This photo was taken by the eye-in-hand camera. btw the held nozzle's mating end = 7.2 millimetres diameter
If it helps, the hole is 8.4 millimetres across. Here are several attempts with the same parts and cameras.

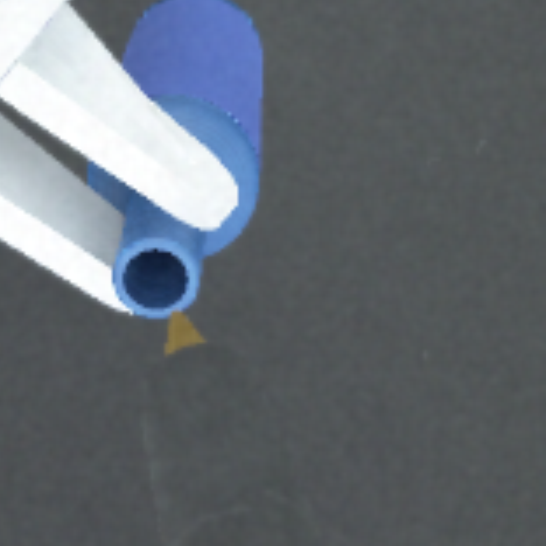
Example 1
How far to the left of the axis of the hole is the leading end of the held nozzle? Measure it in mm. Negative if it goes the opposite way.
-3

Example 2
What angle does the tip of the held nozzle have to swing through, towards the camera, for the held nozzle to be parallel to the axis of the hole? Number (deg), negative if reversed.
10

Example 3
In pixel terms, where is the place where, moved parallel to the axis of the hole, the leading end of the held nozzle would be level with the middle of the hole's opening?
[190, 216]

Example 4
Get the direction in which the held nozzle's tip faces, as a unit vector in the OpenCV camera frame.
[-0.16, -0.11, 0.98]

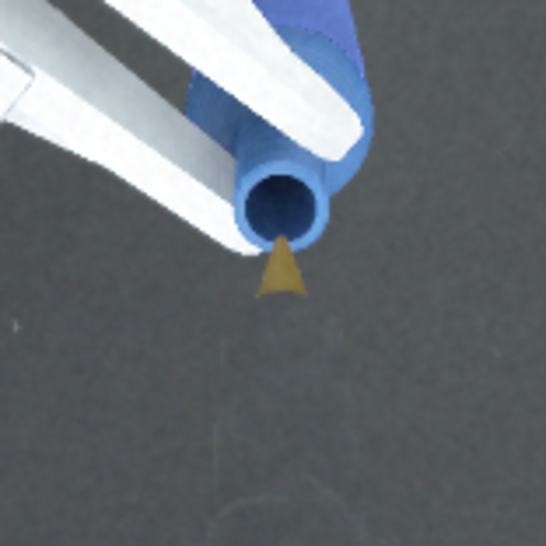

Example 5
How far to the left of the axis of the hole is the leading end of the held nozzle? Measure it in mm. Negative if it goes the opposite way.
0

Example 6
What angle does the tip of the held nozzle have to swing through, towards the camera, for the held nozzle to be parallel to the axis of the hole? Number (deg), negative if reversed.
0

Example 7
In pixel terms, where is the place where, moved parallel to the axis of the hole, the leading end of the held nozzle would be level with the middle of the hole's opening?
[280, 208]

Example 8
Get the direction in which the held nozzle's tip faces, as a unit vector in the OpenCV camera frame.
[-0.01, -0.22, 0.98]

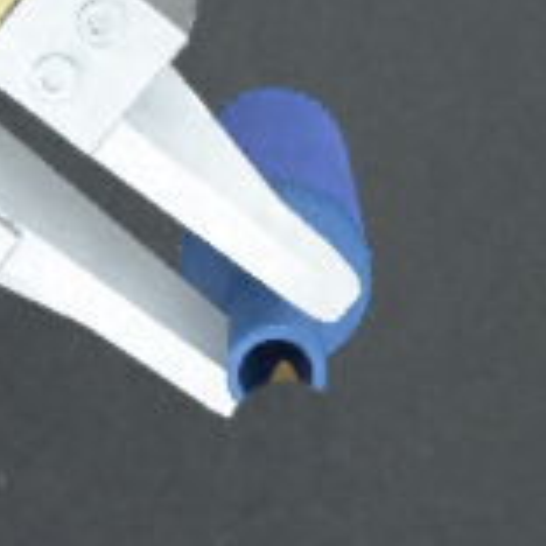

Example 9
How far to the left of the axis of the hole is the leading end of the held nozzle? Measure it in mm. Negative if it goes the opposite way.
-1

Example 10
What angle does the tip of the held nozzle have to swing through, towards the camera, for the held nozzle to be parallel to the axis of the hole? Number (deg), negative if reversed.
6

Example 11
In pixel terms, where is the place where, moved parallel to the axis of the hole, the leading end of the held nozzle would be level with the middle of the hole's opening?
[284, 361]

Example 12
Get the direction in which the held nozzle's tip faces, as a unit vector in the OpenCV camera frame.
[-0.01, -0.02, 1.00]

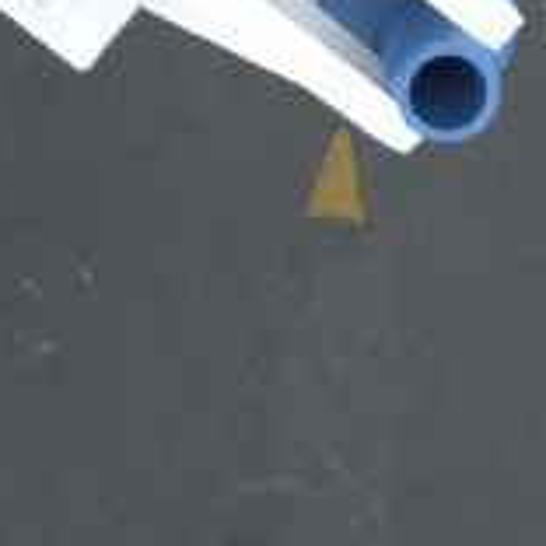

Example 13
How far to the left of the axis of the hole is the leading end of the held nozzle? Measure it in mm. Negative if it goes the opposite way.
12

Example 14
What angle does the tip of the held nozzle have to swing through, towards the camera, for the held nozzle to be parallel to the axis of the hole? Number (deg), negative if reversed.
-9

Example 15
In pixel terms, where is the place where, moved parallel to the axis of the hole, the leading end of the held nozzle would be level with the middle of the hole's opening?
[341, 129]

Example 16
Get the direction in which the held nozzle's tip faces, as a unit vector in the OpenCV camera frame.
[0.07, -0.39, 0.92]

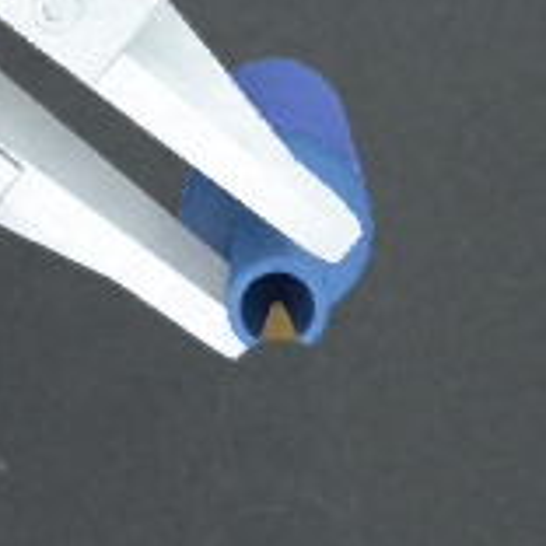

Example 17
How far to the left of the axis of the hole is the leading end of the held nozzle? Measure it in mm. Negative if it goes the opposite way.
0

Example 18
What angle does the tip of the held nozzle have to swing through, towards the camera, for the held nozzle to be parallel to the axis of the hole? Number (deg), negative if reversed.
0

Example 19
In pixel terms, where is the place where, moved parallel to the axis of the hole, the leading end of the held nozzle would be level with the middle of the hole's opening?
[278, 304]

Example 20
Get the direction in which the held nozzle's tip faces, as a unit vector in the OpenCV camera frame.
[-0.02, -0.12, 0.99]
